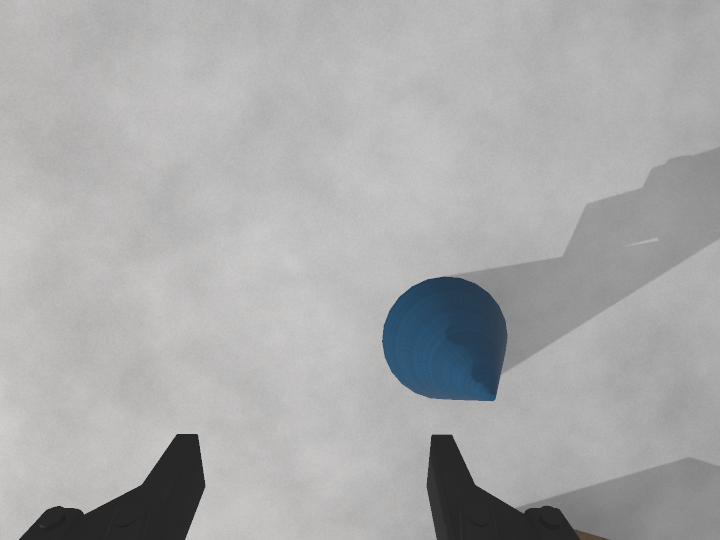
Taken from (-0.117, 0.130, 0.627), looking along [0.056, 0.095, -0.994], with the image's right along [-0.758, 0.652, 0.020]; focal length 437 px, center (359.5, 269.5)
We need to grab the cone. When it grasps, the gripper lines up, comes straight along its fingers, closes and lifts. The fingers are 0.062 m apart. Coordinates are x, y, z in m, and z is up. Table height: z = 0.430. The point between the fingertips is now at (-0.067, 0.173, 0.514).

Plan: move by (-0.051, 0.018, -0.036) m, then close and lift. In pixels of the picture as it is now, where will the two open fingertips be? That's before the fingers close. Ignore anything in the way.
(377, 351) and (552, 352)

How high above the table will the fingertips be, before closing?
0.048 m

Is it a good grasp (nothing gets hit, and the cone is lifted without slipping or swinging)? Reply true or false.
true
